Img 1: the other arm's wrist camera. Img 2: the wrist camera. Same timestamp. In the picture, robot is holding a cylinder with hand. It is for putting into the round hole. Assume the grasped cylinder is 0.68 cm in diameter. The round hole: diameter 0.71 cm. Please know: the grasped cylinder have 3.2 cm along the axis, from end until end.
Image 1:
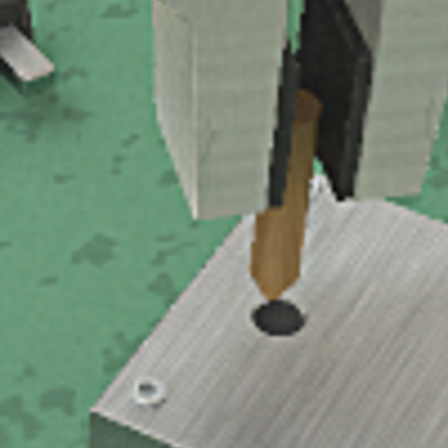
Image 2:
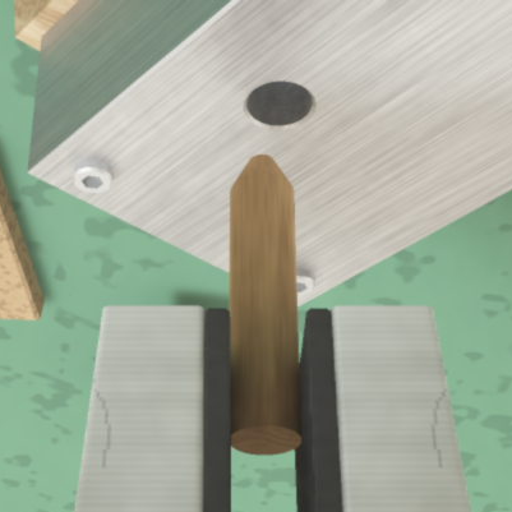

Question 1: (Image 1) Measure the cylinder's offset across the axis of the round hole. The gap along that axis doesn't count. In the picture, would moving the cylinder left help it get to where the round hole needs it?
No
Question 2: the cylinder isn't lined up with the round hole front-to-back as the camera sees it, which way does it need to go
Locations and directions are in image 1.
back, away from the camera
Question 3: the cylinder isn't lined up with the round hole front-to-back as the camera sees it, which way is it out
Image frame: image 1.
forward, toward the camera
